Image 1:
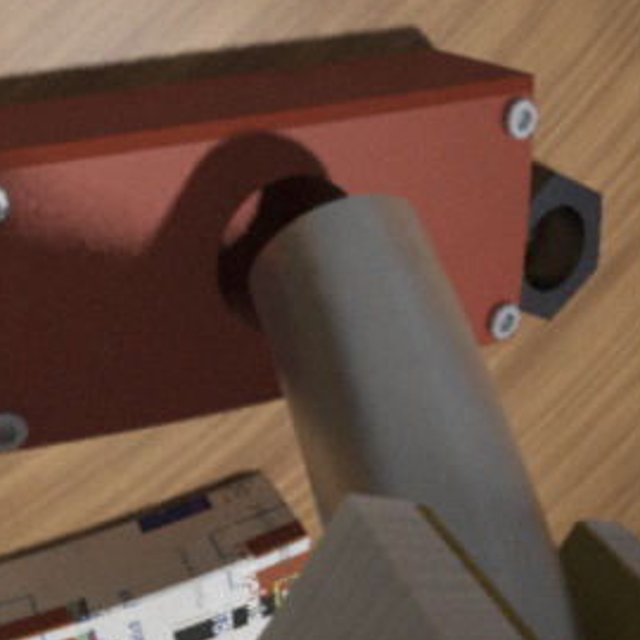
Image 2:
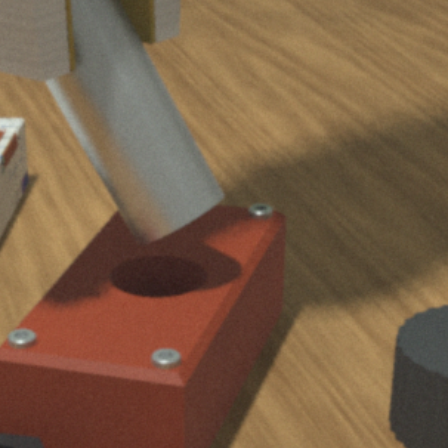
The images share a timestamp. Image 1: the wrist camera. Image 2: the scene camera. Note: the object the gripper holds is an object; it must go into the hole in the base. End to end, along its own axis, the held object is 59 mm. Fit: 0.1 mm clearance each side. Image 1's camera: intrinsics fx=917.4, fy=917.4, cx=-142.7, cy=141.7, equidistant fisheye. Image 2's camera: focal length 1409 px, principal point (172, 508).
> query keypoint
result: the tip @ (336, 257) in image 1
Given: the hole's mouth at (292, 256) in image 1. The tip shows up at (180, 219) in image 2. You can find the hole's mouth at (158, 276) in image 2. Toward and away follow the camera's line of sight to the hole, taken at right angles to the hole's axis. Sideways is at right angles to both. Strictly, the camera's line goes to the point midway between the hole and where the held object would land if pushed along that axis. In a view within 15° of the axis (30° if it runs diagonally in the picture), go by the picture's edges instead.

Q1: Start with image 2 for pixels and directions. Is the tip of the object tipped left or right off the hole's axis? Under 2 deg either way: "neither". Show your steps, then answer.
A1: Tip at (180, 219)
30 mm back along its center line: (114, 100)
If it were straight, that would be at (180, 88)
The difference has a component of 66.1 px left
At about 4.58 px/mm, that's 66.1 / 4.58 = 14.4 mm
Its tail end leans asin(14.4 / 30) = 29° that way, so its tip points right
Final answer: Right

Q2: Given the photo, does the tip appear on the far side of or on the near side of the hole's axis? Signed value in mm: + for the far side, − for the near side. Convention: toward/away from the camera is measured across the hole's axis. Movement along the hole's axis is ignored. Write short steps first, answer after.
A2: Image 2: tip at (180, 219), hole at (158, 276)
Image 1: tip at (336, 257), hole at (292, 256)
Let g be the gap along the axis, d the offset away from image 2's camera, and s the offset to the right in image 2
s ≈ 5.3 mm
In image 2 it looks 12.7 mm out along the axis: 0.91 g + 0.42 d = 12.7
In image 1 it looks -3.2 mm across the axis (down is positive): 0.86 d - 0.51 s = -3.2
Solving: g = 14.2 mm, d = -0.6 mm
Final answer: -0.6

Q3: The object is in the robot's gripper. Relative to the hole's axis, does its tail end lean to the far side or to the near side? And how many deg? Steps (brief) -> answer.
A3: If it were straight, the object would be seen about 67° from end-on
It's seen about 82° from end-on
Its tail end leans 82 - 67 = 15° to the far side, so its tip points to the near side
Final answer: 15 deg to the far side

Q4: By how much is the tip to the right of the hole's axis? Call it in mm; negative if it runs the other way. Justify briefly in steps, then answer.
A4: Tip at (180, 219), hole at (158, 276)
Gap along the axis ≈ 14.3 mm
Pushed straight in, it lands at (180, 276)
Its miss has a component of 22.9 px right
Scale that way ≈ 4.28 px/mm
Offset = 22.9 / 4.28 = 5.4 mm
Final answer: 5.4
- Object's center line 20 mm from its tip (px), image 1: (391, 400)
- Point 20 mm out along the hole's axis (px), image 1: (364, 313)
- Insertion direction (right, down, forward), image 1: [-0.01, -0.22, 0.97]
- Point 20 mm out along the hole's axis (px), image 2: (156, 194)
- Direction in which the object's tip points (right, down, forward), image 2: [0.49, 0.82, 0.30]
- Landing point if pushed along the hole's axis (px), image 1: (285, 221)
